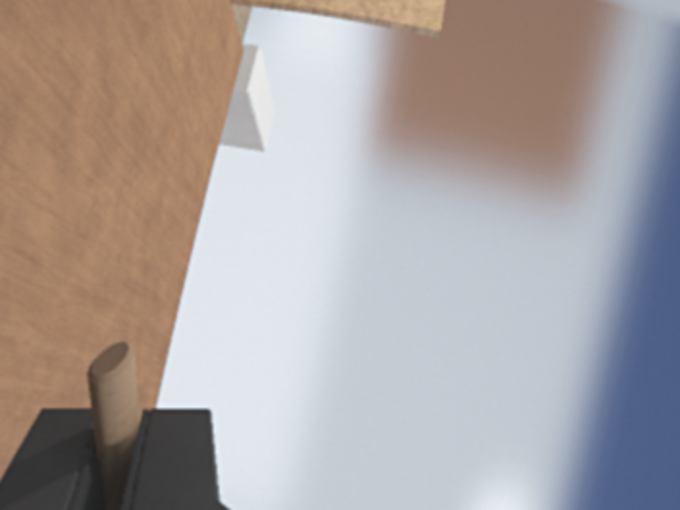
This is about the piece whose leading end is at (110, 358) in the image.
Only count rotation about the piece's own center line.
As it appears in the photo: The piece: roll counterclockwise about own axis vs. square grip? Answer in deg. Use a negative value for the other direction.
-13
